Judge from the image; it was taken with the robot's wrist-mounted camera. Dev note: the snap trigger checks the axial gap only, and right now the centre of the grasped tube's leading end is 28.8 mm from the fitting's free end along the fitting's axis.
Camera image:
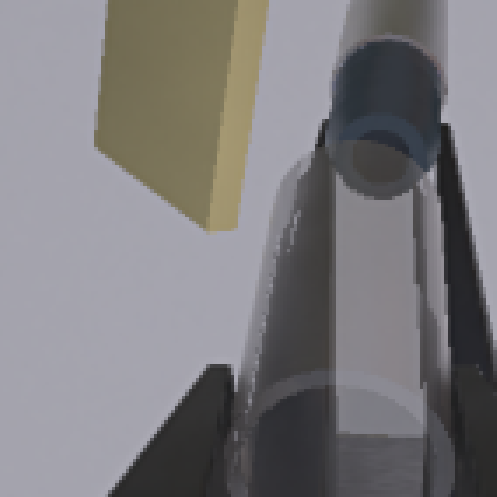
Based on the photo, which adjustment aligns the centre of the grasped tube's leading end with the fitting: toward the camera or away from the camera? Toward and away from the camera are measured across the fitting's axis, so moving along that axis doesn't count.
away
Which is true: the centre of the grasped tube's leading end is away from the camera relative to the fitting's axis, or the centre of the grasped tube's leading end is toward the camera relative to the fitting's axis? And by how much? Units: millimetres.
toward, 3.9 mm
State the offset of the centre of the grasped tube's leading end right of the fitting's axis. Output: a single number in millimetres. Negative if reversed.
-2.0
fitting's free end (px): (380, 157)
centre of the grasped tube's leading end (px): (357, 217)
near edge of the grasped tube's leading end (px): (367, 139)
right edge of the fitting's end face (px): (426, 163)
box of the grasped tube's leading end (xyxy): [273, 139, 441, 291]
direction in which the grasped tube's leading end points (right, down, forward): [0.04, -0.49, 0.87]
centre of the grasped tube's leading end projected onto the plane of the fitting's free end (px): (369, 128)
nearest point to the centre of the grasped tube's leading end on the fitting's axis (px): (369, 250)
